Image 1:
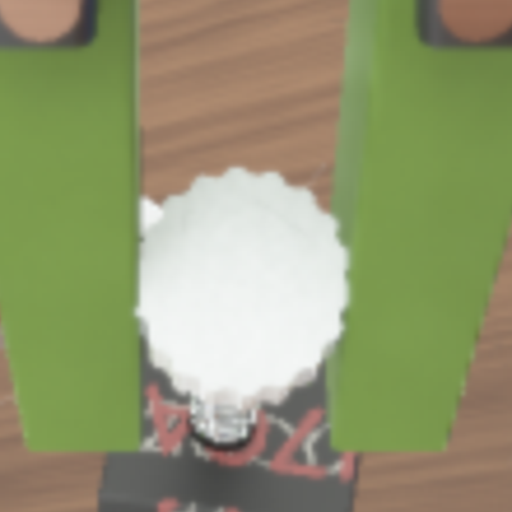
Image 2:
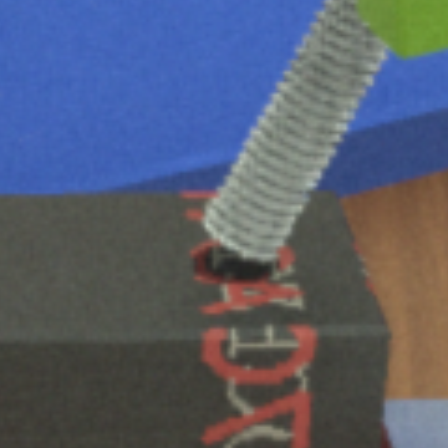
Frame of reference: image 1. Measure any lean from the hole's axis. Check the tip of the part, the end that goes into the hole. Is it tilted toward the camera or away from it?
Away from it

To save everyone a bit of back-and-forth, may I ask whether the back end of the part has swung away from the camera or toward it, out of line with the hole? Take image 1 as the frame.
Toward

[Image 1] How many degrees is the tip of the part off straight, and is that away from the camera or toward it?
26.4°, away from the camera
